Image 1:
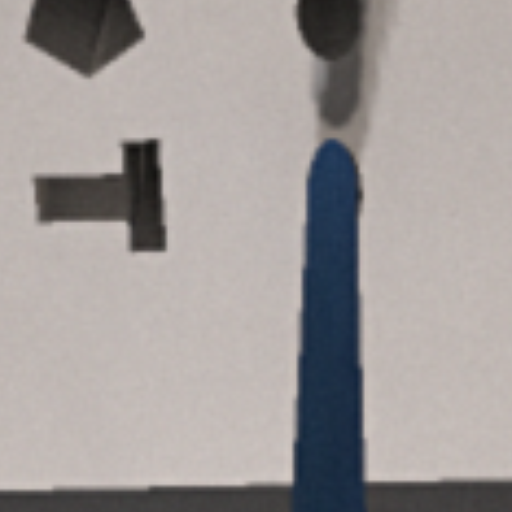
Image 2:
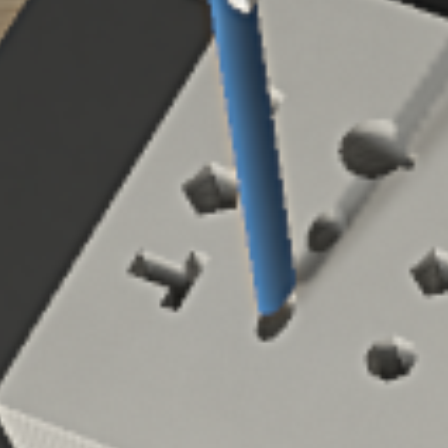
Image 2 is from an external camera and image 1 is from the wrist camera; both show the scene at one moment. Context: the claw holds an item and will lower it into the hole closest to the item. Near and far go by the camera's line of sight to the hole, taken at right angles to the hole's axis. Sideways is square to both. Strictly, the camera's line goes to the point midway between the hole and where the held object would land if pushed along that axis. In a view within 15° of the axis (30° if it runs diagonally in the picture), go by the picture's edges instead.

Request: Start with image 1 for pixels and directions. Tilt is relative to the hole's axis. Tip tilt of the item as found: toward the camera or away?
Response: As found, the tip is tilted 10.5° away from the camera.

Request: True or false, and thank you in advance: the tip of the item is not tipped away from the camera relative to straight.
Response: False

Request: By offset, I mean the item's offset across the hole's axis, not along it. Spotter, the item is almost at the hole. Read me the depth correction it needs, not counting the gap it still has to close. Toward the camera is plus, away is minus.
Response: -2 mm

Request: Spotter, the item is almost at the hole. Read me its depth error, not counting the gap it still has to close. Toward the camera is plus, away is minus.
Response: +2 mm

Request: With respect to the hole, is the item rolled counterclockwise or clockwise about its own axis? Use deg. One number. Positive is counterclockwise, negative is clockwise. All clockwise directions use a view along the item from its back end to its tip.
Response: -1.7

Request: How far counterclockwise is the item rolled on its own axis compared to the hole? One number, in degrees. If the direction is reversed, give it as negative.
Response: -1.7

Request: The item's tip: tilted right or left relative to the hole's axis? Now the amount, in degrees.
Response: 0.2° right
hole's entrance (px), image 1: [334, 192]
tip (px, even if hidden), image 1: [331, 189]
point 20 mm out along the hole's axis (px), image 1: [334, 292]
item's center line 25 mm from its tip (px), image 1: [331, 271]
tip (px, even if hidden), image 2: [277, 295]
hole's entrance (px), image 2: [276, 315]
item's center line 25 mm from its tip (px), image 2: [263, 203]
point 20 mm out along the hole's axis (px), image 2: [255, 258]
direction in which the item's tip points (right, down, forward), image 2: [-0.06, 0.60, 0.80]
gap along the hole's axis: 3 mm
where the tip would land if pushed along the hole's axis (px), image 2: [281, 305]
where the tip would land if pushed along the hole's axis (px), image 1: [331, 173]
